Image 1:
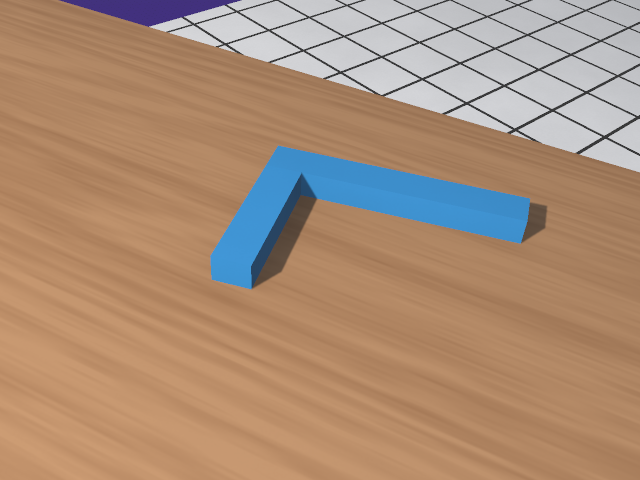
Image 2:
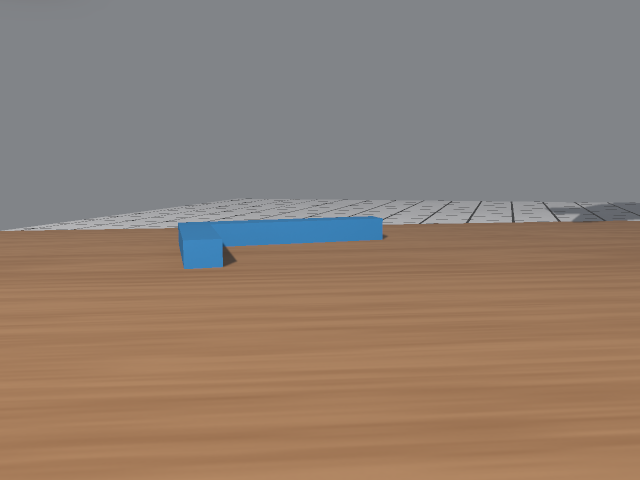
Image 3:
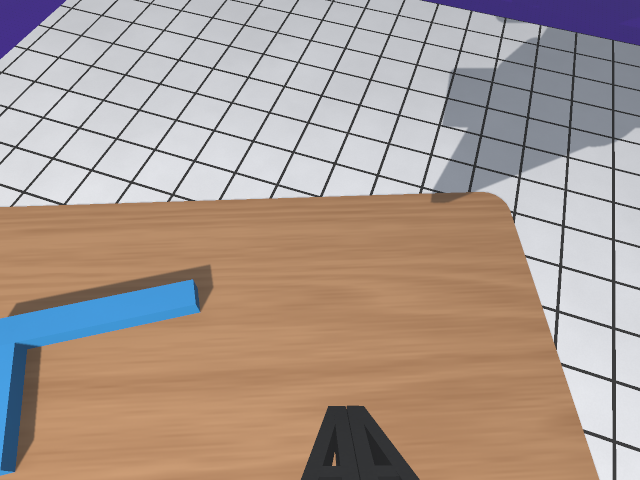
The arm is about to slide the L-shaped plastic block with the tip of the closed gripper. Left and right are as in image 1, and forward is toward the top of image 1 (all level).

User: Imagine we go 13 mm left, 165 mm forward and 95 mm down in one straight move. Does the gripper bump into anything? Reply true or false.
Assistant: false
